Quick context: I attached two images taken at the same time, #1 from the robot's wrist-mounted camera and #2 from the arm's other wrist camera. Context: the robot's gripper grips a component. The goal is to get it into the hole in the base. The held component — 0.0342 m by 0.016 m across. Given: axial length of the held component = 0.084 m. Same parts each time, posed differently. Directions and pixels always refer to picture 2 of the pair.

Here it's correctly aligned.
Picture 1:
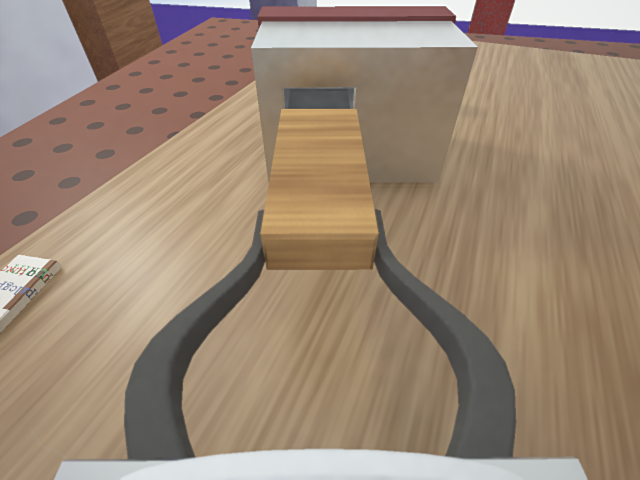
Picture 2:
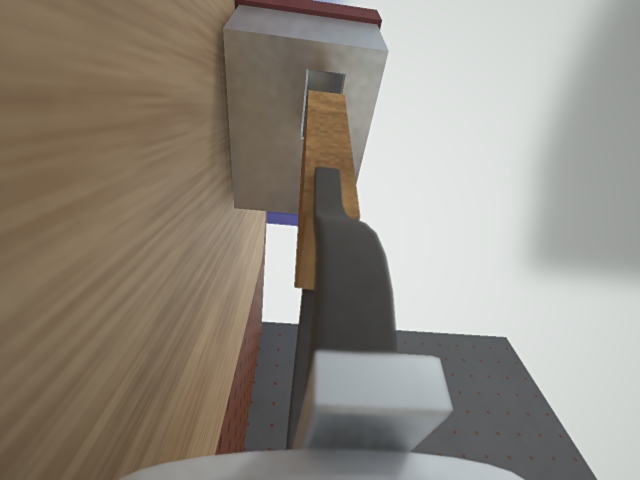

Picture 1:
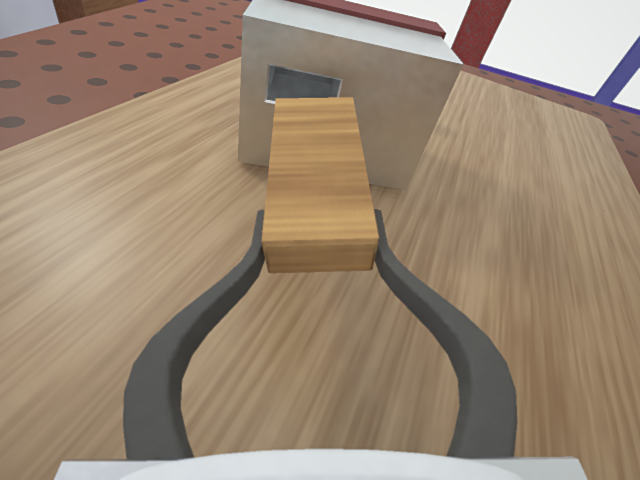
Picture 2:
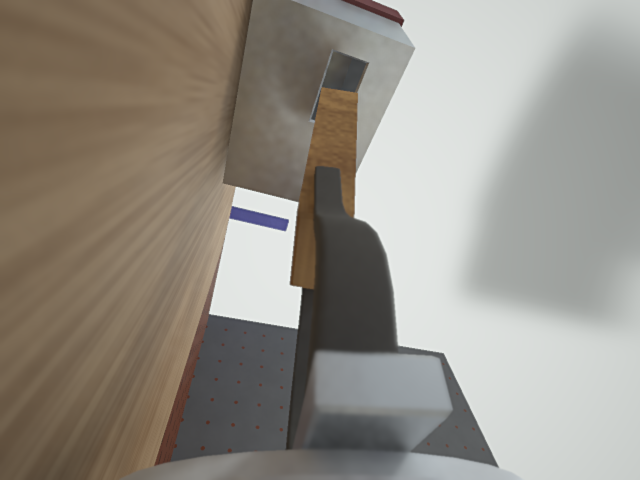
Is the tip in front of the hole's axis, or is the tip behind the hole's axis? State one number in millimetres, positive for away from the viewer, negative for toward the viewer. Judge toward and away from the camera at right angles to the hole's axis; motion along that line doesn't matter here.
5.7
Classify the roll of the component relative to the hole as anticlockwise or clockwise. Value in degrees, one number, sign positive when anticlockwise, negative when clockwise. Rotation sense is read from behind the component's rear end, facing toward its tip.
11.2
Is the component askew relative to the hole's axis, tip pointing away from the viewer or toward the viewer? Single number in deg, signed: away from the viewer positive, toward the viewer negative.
-0.9
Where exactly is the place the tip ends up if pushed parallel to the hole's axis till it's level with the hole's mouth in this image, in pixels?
(332, 105)
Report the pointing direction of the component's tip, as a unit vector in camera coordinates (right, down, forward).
[0.09, -0.72, 0.69]

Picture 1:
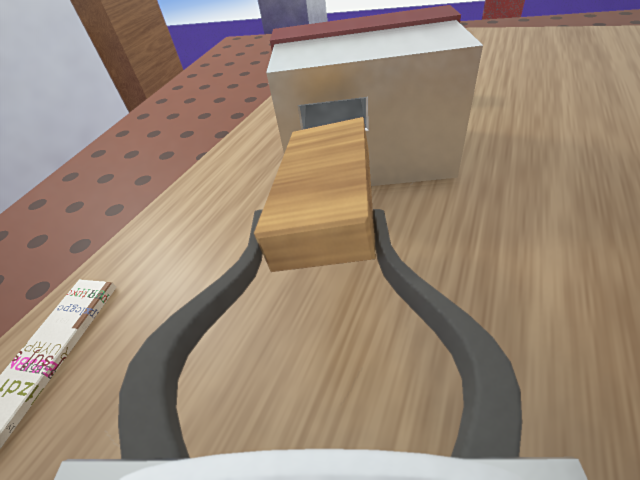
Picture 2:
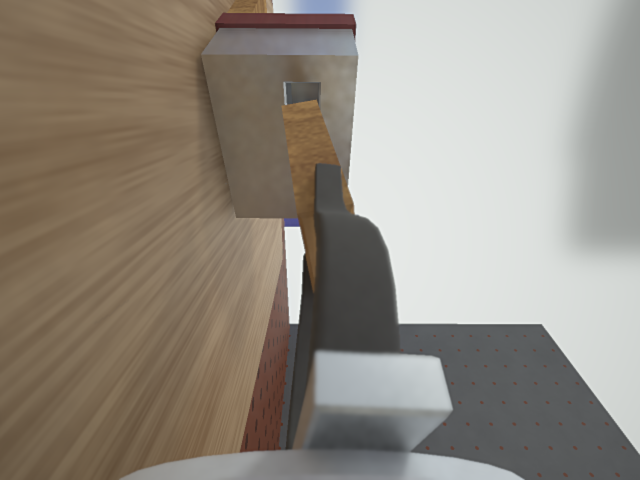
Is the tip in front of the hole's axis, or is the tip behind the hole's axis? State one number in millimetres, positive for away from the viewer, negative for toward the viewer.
-2.2
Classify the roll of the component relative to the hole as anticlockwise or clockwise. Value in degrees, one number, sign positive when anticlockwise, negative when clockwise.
7.1
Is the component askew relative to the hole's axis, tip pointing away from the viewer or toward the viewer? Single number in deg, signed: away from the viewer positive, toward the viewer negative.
4.6
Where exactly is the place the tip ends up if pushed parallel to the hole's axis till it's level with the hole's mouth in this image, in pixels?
(305, 113)
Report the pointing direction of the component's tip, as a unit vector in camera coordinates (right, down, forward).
[-0.13, -0.65, 0.75]
